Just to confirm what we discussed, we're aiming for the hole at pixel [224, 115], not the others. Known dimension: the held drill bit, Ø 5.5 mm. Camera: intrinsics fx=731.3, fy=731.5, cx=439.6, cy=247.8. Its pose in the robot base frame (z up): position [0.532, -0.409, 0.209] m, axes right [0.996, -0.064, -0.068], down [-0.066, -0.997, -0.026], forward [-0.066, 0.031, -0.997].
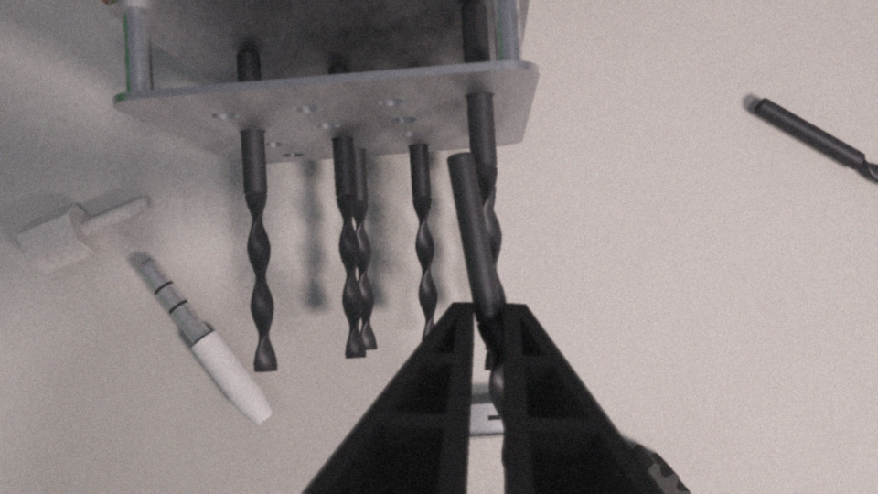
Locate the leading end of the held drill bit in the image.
[459, 154]

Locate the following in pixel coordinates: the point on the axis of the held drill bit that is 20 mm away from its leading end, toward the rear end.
[477, 253]

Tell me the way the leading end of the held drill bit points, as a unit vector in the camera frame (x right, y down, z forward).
[-0.18, -0.98, 0.03]

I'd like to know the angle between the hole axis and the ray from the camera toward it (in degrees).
77

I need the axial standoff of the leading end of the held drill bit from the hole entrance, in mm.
12.7

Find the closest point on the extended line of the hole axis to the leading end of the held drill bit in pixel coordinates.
[228, 175]

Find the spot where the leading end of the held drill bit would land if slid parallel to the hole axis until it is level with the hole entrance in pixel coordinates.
[455, 91]

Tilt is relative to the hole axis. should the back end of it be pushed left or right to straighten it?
left

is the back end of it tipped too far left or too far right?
right

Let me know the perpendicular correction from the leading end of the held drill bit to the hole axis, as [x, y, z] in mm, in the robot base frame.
[-49.2, 0.0, -5.3]

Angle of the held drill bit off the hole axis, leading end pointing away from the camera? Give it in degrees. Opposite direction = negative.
1

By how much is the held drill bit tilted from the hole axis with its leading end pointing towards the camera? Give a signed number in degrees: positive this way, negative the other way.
-1

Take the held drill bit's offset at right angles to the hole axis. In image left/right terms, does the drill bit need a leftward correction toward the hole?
Yes

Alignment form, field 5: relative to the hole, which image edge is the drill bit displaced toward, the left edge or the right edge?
Right edge

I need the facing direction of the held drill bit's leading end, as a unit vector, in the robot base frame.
[-0.11, 0.99, 0.00]

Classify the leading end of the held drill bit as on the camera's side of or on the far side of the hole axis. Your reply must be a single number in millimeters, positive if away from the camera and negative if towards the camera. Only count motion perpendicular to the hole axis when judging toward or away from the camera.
-14.7

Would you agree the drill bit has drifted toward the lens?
Yes

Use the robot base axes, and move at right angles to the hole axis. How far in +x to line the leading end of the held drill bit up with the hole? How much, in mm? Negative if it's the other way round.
-49.2

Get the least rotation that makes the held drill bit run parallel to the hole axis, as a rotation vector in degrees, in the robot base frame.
[0, 0, -7]
